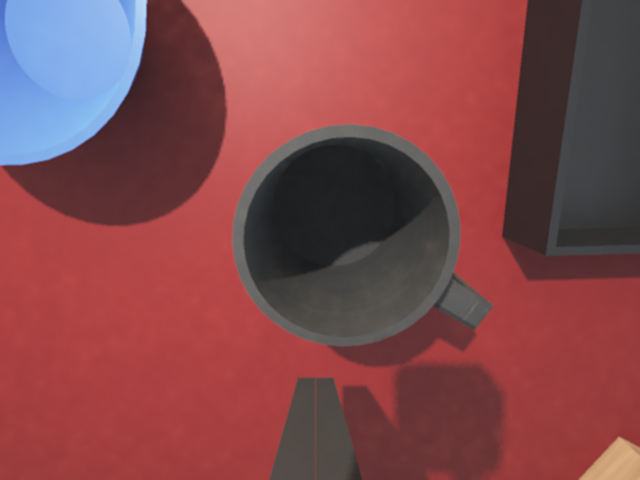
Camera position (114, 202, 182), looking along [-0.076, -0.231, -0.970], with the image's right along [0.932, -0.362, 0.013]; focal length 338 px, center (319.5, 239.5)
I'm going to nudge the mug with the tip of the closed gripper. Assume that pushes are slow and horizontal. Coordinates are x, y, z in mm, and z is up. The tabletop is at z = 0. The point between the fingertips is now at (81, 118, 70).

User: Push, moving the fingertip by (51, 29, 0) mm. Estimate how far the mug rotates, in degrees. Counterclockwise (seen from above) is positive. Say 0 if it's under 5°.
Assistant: 29
